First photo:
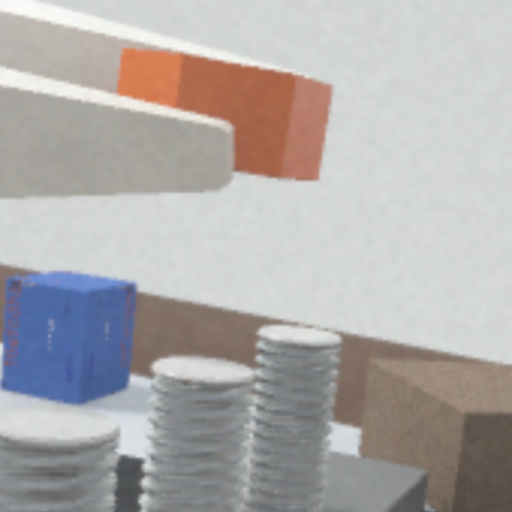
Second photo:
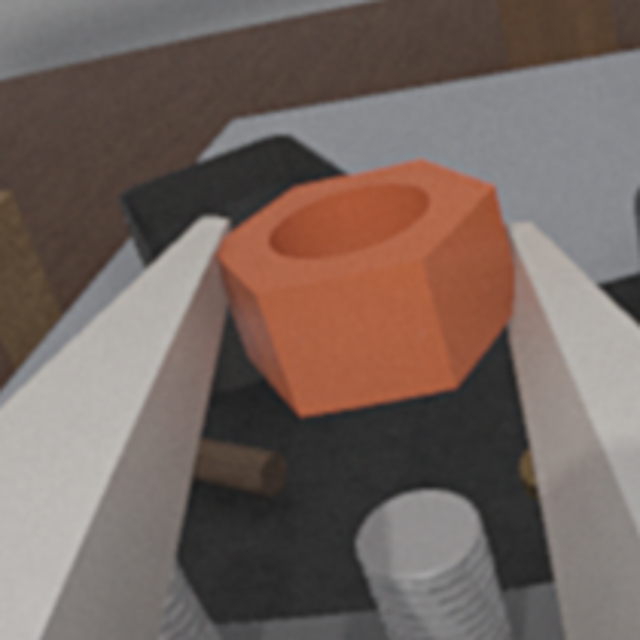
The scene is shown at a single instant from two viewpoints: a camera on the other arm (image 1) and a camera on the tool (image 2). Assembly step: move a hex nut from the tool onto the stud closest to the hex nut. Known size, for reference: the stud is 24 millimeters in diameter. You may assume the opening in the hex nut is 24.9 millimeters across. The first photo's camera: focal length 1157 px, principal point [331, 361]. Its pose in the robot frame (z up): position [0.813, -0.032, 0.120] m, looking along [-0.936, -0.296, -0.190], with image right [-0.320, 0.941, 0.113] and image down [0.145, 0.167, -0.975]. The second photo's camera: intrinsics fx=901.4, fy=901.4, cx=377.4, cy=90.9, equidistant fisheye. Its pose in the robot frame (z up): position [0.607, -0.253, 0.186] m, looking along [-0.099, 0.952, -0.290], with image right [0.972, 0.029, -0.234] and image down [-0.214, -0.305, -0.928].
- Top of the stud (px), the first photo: [204, 367]
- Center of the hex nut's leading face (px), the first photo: [215, 165]
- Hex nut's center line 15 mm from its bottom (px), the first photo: [226, 93]
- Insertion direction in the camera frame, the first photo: [-0.11, 0.98, 0.19]
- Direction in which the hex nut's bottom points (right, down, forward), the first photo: [-0.16, 0.97, 0.18]
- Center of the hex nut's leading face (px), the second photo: [383, 334]
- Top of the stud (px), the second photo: [417, 531]
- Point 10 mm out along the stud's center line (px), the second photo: [405, 493]
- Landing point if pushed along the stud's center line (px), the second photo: [439, 527]
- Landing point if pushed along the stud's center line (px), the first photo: [196, 370]

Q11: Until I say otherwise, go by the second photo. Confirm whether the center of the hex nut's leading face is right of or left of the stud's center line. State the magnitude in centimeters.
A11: 0.41 cm right

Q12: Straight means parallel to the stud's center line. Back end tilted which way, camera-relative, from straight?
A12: Away from the camera.

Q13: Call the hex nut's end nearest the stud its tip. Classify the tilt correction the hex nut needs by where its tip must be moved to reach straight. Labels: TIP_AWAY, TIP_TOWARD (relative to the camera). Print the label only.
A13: TIP_AWAY

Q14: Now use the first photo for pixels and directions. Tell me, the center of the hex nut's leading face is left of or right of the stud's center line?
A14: Left
